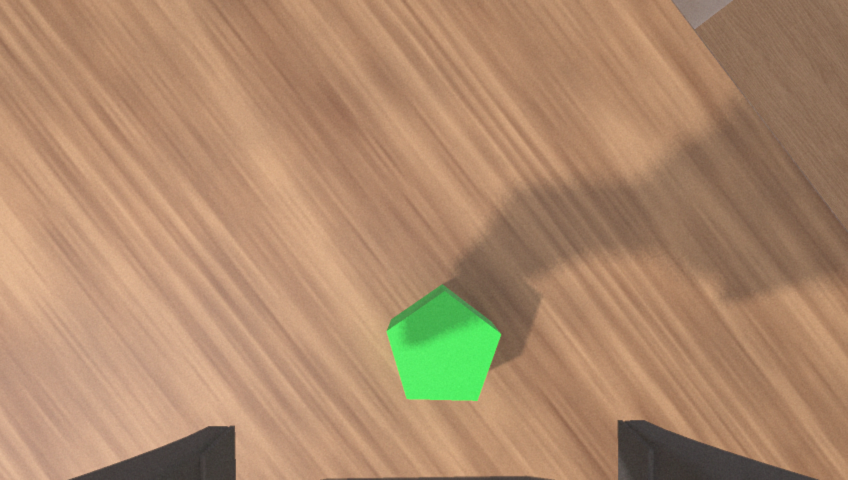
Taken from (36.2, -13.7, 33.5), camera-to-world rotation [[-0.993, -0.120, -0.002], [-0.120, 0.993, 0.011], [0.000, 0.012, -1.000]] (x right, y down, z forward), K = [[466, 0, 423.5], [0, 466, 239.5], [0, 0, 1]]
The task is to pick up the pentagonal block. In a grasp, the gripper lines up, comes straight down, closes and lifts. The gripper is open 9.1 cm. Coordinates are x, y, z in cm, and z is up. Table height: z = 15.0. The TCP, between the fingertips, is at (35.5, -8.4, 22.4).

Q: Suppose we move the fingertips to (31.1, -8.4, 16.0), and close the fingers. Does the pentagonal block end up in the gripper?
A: No.

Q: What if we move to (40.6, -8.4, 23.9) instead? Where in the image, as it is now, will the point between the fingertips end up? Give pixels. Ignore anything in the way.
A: (181, 460)

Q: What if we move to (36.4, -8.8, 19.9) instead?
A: (397, 399)

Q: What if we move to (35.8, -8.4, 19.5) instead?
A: (415, 408)
